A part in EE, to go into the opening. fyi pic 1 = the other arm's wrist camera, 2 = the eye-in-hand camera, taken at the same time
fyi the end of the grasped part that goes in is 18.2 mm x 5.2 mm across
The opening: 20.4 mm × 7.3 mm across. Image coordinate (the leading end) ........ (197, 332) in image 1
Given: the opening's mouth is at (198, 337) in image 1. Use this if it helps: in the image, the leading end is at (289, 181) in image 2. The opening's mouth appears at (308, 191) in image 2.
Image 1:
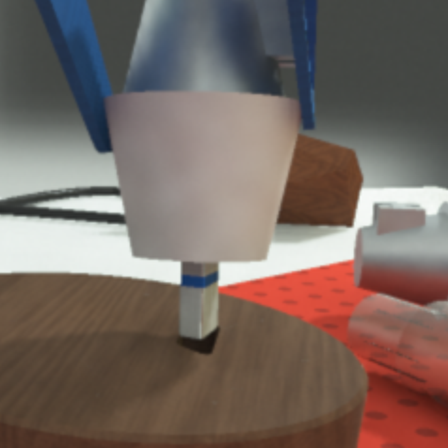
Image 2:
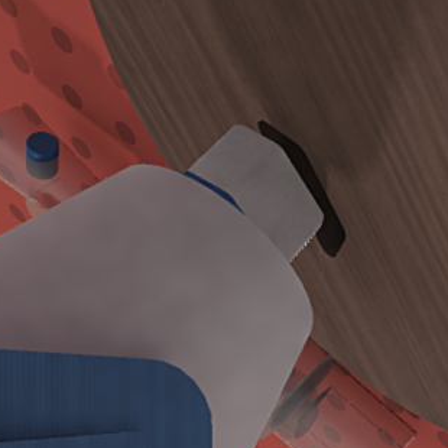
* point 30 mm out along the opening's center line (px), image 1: (217, 188)
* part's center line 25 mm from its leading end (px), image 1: (201, 203)
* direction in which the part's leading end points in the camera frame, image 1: [-0.03, 0.99, 0.11]
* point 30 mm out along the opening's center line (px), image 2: (112, 331)
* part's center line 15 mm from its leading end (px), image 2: (213, 262)
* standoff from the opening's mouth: 2 mm
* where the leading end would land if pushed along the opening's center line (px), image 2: (300, 174)
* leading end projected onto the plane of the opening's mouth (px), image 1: (196, 340)

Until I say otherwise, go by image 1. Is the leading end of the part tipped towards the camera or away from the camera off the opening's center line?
towards

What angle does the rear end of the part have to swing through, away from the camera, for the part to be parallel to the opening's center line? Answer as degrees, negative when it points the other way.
-9

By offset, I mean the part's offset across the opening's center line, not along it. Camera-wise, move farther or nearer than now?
Farther

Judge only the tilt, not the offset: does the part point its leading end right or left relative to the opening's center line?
right

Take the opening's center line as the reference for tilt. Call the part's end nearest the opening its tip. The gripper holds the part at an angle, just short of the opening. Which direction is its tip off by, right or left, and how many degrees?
Right, 6 degrees

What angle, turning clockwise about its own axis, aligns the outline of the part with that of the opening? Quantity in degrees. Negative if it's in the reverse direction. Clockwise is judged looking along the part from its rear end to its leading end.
-4

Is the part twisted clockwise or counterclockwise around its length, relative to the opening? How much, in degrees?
4 degrees clockwise

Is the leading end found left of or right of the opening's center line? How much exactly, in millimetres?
0 mm
